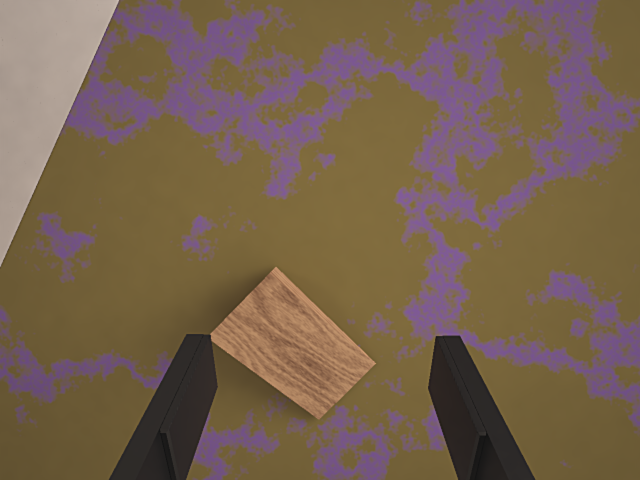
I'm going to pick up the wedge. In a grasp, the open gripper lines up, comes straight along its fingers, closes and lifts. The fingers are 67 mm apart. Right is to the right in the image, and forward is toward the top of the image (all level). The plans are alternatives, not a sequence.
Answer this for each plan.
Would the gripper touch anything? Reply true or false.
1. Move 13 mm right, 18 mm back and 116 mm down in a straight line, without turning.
true
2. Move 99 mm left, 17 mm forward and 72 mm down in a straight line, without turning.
false
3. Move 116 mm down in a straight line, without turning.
true
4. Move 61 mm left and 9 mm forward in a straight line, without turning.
false
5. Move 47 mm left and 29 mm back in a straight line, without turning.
false
